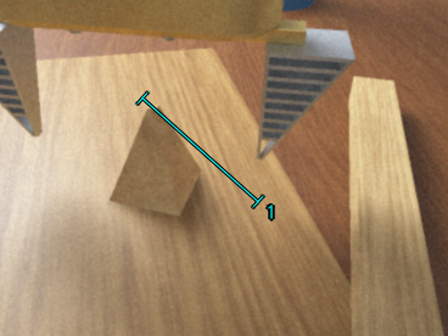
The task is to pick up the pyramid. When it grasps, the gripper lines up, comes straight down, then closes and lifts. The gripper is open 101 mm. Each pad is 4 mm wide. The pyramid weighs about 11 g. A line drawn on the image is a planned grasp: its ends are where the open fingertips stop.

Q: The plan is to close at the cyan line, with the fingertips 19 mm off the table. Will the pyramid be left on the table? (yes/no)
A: yes
